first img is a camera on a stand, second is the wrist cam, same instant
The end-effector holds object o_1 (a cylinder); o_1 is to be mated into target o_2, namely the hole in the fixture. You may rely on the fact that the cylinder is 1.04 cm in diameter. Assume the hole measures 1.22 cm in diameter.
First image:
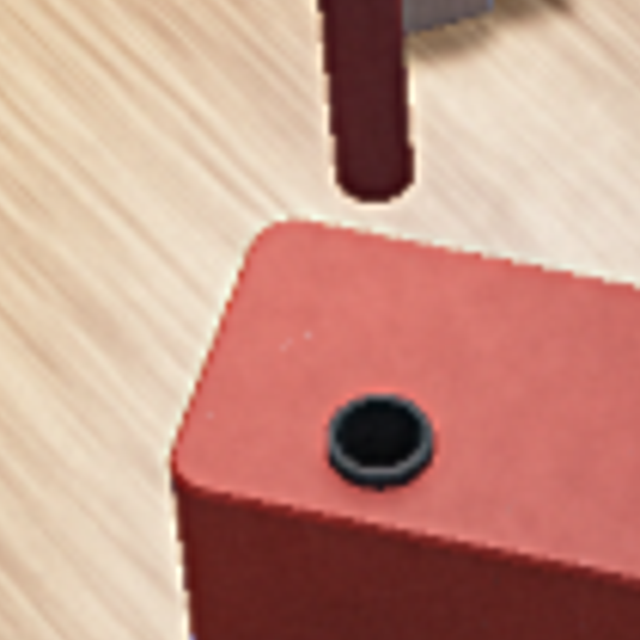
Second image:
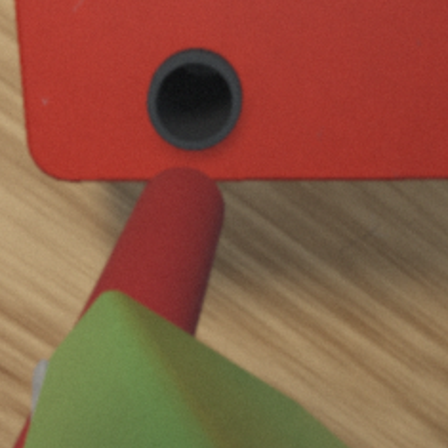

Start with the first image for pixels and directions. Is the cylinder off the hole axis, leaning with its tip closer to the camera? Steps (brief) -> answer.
If it were straight, the cylinder would be seen about 42° from end-on
It's seen about 48° from end-on
Its rear end leans 48 - 42 = 6° farther from the camera, so its tip points closer to the camera
Answer: yes
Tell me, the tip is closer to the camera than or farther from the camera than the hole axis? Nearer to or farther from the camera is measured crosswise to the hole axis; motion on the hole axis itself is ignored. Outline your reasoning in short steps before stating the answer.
The first image: tip at x=375, y=176, hole at x=379, y=434
The second image: tip at x=181, y=210, hole at x=193, y=103
Let g be the gap along the axis, d the offset away from the first image's camera, and s the offset to the right in the first image
s ≈ 1.6 mm
In the first image it looks 32.8 mm out along the axis: 0.63 g + 0.77 d = 32.8
In the second image it looks 11.9 mm out along the axis: 0.27 g - 0.84 d - 0.46 s = 11.9
Solving: g = 50.6 mm, d = 1.2 mm
Answer: farther
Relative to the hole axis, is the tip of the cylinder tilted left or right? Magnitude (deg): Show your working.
Tip at x=375, y=176
20 mm back along its center line: x=364, y=56
If it were straight, that would be at x=368, y=66
The difference has a component of 3.1 px left
At about 7.99 px/mm, that's 3.1 / 7.99 = 0.4 mm
Its rear end leans asin(0.4 / 20) = 1° that way, so its tip points right
Answer: right, 1°
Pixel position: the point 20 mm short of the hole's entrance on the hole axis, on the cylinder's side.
x=373, y=339
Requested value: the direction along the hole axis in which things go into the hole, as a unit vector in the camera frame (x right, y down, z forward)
[-0.03, 0.54, 0.84]
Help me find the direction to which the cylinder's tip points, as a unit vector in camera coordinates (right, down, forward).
[-0.01, 0.61, 0.79]
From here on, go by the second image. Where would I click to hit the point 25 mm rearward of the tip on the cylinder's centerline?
x=154, y=284
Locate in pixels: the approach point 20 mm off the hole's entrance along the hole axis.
x=186, y=143
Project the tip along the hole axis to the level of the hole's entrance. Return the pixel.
x=201, y=92
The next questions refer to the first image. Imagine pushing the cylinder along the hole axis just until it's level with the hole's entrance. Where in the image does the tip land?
x=390, y=427
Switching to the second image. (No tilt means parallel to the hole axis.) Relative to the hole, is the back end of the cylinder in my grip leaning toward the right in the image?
No
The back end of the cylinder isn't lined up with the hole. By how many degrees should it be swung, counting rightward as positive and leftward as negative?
+3°
